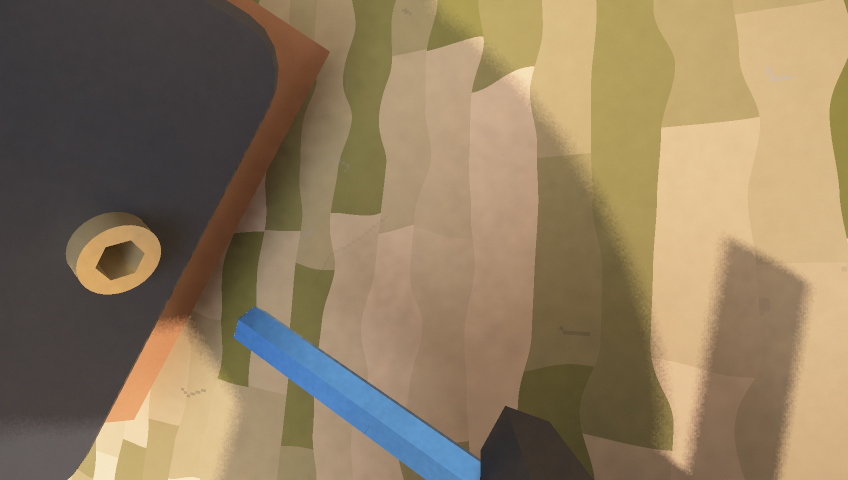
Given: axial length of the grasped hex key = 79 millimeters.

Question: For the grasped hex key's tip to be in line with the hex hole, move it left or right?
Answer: Left
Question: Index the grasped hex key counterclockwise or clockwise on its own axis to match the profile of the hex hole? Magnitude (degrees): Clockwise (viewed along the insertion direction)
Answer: Clockwise, 13 deg
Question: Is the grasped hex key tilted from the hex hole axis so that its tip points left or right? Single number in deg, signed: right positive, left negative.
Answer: -10
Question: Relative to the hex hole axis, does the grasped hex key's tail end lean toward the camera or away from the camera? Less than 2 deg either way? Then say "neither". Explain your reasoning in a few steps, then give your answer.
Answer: If it were straight, the grasped hex key would be seen about 51° from end-on
It's seen about 56° from end-on
Its tail end leans 56 - 51 = 5° away from the camera, so its tip points toward the camera
Final answer: Away
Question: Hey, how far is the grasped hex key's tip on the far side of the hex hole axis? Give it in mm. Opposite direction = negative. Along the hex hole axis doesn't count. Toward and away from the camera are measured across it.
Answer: +9.0
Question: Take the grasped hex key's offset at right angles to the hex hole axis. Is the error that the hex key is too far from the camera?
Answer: Yes
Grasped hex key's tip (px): (248, 322)
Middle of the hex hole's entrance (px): (120, 260)
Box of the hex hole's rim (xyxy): [96, 241, 143, 279]
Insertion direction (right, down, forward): [-0.68, -0.50, 0.53]
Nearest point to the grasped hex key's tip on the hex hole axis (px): (169, 322)
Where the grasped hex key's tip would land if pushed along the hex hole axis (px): (197, 267)
